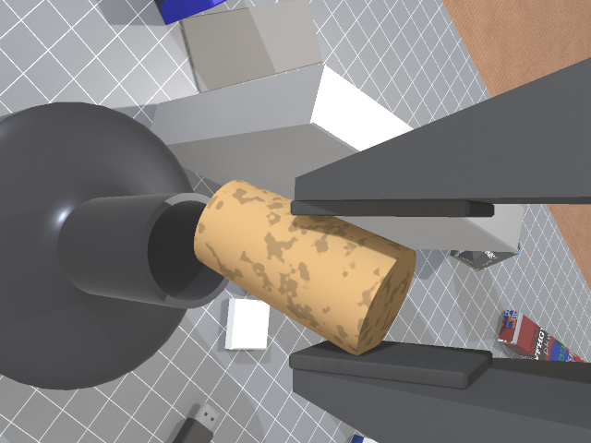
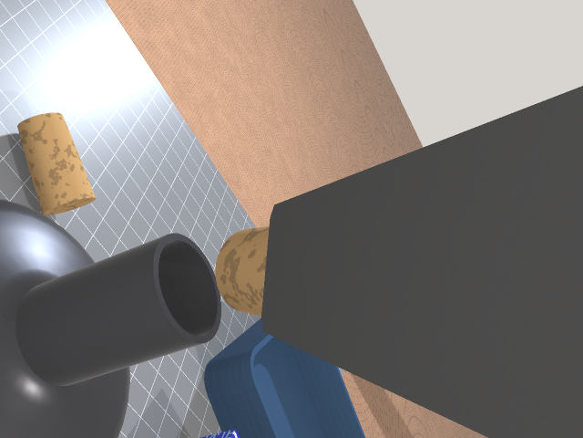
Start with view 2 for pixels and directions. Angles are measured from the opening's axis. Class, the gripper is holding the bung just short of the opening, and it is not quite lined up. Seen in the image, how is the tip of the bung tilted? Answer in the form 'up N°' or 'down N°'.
up 13°
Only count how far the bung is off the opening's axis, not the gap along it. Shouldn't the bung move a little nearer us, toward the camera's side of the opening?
Yes
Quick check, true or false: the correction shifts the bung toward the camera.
True
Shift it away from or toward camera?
Toward
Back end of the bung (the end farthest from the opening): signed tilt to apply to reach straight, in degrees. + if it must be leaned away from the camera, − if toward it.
29°
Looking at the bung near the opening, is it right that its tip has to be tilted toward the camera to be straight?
Yes
